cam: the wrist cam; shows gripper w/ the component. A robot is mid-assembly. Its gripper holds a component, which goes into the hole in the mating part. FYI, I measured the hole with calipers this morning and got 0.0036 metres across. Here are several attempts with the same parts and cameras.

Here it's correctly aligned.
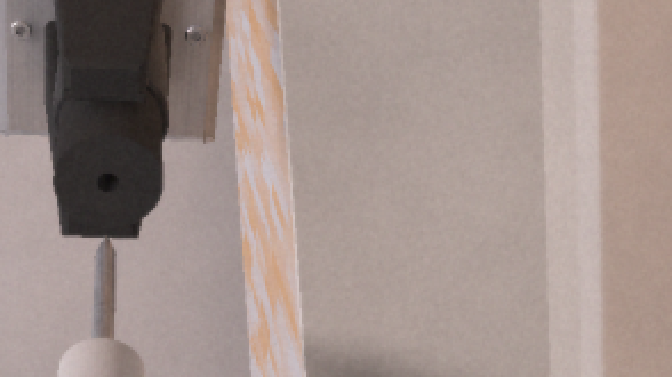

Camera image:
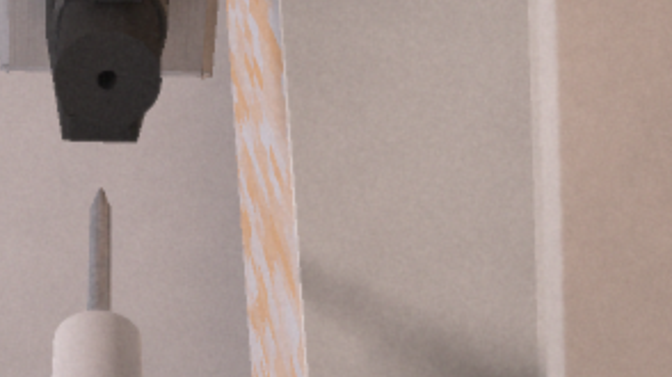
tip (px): (101, 188)
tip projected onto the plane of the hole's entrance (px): (105, 97)

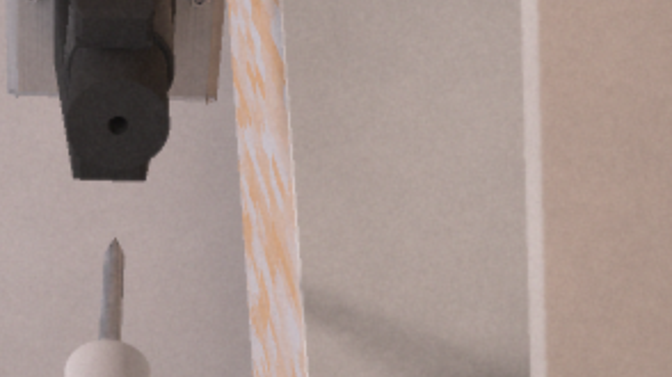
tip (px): (115, 238)
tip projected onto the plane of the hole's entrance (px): (117, 137)

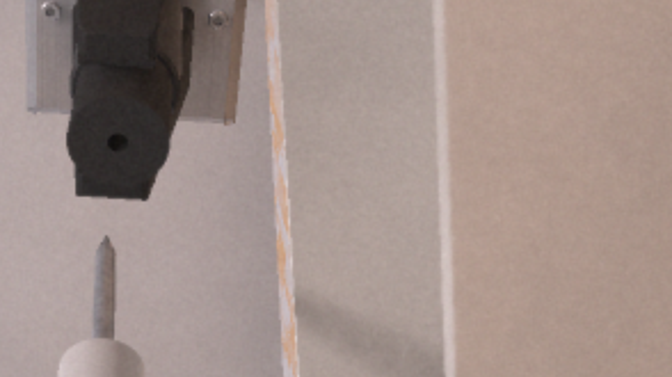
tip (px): (106, 236)
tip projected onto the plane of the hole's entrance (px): (117, 141)

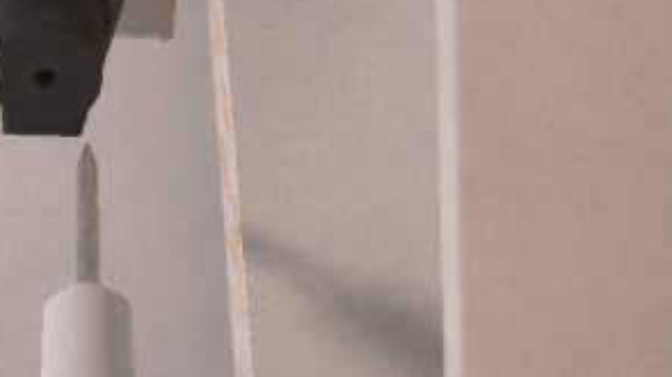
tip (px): (87, 143)
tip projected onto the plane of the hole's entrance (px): (89, 71)

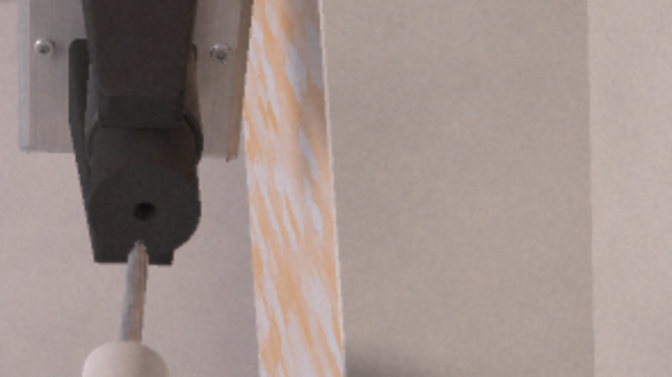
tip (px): (140, 240)
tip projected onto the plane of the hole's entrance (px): (139, 197)

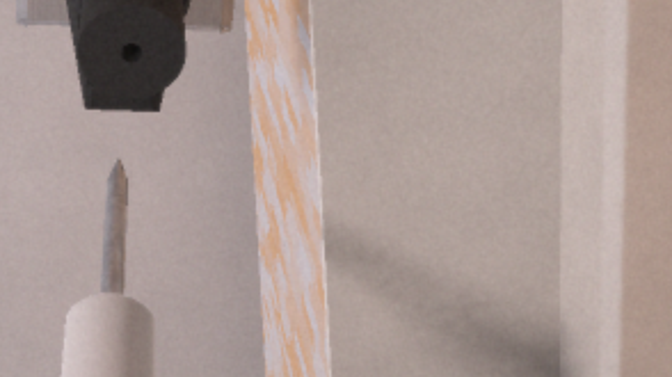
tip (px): (118, 159)
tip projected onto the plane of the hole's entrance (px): (122, 54)

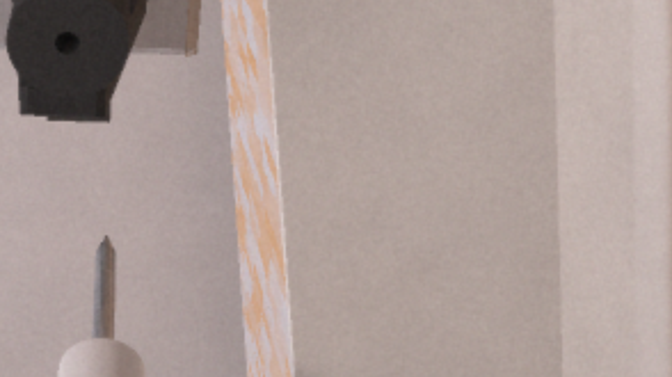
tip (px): (106, 236)
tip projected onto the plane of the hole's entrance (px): (107, 202)
